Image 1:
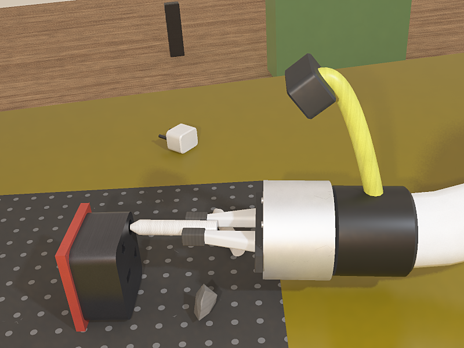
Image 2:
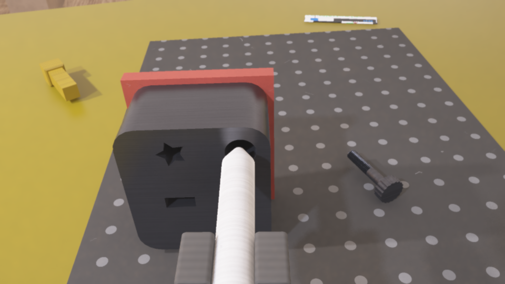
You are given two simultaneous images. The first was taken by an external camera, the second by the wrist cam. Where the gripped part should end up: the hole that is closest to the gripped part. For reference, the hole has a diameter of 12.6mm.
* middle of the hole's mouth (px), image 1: (130, 227)
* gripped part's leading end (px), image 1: (130, 227)
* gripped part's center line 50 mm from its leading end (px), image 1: (192, 227)
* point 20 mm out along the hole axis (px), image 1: (155, 226)
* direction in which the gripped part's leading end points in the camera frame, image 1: [-1.00, -0.01, 0.05]
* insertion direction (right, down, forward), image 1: [-1.00, 0.03, 0.07]
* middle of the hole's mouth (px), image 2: (240, 152)
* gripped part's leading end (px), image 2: (238, 151)
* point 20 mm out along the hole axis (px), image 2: (239, 187)
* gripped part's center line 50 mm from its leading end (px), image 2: (234, 259)
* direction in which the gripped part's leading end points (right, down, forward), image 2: [0.00, -0.63, 0.77]
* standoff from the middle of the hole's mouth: 0 mm
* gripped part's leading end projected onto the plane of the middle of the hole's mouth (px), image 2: (239, 151)
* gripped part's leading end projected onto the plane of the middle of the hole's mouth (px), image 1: (130, 227)
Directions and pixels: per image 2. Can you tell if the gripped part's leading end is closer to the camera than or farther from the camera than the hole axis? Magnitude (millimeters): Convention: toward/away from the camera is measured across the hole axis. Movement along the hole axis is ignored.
closer, 1 mm
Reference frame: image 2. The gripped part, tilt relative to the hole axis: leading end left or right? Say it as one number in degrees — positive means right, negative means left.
+0.3
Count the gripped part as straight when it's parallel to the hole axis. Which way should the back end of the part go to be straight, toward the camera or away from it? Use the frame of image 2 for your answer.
Toward the camera, by 2.3°.
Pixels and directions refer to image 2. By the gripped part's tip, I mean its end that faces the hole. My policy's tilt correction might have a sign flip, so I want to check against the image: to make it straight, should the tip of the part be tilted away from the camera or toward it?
The tip should be tilted away from the camera.
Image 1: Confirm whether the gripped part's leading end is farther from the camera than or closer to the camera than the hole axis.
closer
